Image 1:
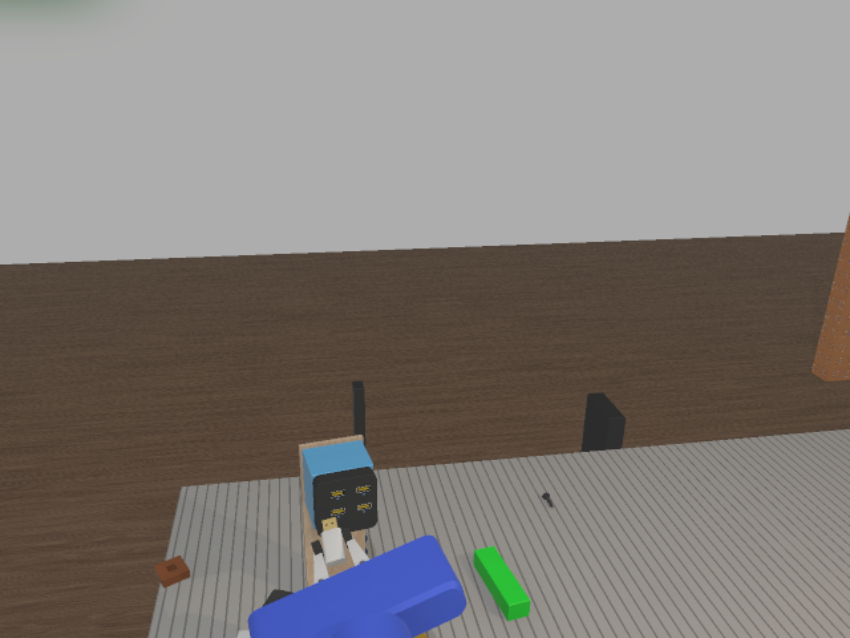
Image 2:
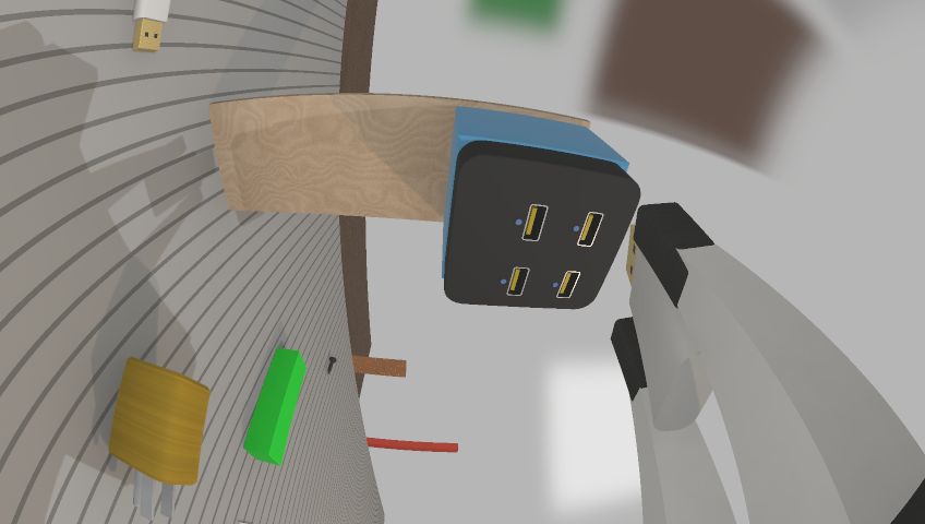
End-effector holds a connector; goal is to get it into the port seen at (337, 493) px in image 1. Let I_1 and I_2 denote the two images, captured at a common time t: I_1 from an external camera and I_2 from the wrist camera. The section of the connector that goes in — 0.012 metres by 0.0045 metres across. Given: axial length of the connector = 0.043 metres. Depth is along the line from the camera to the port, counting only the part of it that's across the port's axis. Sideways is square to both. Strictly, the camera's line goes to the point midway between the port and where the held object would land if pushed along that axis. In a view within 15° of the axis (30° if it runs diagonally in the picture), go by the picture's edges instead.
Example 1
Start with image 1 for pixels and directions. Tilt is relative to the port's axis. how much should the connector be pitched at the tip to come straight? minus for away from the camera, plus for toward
-15°

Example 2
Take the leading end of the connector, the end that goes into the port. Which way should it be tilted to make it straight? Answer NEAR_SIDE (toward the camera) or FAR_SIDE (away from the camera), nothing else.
FAR_SIDE

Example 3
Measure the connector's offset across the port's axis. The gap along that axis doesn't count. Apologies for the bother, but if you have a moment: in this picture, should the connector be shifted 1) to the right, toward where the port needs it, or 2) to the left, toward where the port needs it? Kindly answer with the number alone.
1

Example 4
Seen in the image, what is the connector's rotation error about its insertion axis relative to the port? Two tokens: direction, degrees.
anticlockwise 15

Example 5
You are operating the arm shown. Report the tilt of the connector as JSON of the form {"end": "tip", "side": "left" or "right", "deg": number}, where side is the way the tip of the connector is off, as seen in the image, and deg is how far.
{"end": "tip", "side": "right", "deg": 9}
